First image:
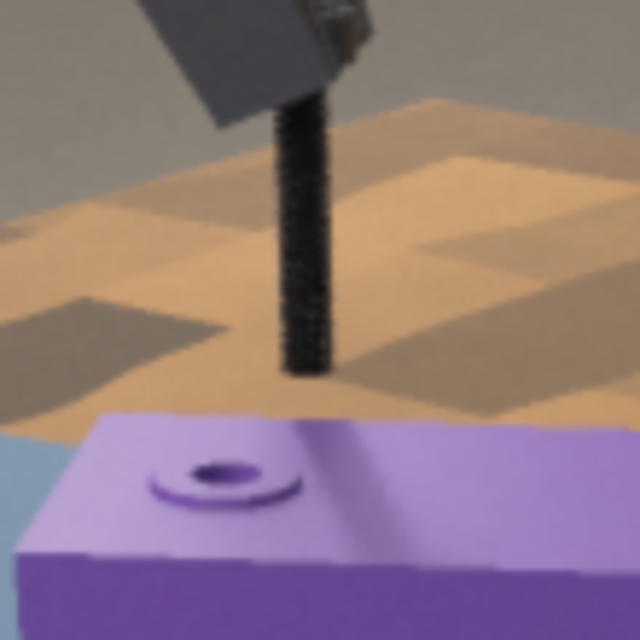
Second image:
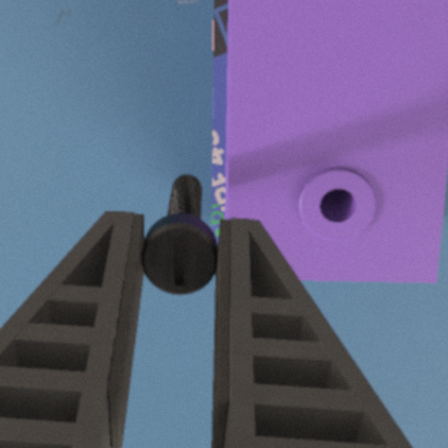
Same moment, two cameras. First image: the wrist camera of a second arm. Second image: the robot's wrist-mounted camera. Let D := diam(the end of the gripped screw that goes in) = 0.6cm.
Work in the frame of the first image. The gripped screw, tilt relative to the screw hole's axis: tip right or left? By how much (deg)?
0°
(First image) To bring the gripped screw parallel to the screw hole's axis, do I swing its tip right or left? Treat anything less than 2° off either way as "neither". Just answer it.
neither
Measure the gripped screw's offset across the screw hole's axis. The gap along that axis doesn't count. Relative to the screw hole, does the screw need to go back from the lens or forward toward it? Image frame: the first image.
Forward toward the lens, 28 mm.
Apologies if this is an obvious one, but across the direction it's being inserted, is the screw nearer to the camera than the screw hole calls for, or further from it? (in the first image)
further
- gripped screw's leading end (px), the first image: (307, 370)
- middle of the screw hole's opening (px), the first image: (226, 473)
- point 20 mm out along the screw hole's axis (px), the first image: (218, 267)
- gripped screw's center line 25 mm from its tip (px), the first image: (301, 125)
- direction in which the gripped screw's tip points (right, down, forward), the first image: [0.00, 0.87, 0.49]
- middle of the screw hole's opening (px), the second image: (337, 205)
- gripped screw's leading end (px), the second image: (187, 187)
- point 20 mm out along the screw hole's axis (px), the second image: (357, 243)
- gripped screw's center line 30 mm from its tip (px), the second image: (180, 245)
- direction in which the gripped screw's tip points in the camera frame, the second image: [0.06, -0.26, 0.96]
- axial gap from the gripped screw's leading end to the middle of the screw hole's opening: 1 mm
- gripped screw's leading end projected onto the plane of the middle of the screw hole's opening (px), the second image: (187, 185)
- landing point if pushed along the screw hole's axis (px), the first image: (307, 384)
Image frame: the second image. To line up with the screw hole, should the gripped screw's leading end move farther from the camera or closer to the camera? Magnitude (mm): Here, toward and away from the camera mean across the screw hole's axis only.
farther, 10 mm
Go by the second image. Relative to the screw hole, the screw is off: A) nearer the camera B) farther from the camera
A
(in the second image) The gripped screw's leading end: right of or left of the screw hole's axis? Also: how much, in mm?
left, 28 mm
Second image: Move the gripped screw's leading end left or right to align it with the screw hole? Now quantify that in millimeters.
right, 28 mm
